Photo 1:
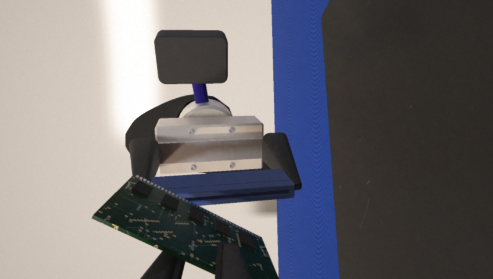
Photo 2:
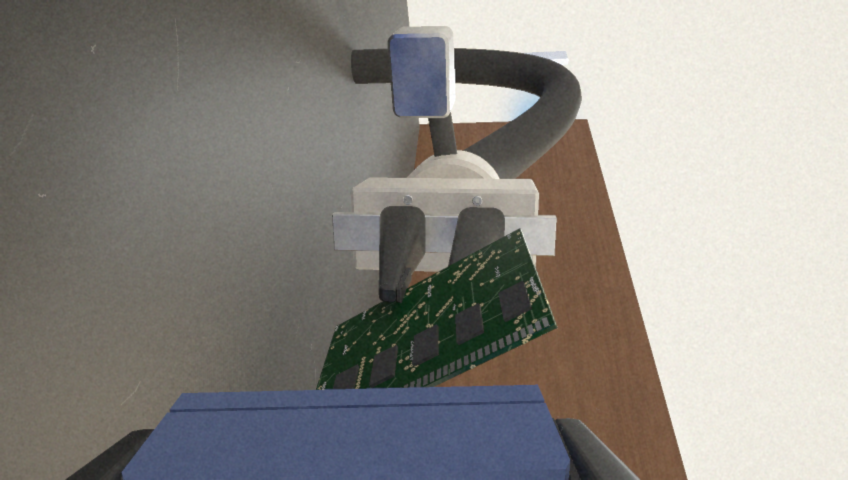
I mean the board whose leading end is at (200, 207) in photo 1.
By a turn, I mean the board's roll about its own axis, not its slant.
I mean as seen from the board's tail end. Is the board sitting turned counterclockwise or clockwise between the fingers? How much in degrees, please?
30 deg clockwise
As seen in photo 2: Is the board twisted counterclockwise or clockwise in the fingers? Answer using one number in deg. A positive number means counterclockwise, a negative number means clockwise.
30
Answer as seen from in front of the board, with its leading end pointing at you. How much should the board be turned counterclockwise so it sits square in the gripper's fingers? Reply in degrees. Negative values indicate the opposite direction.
-30
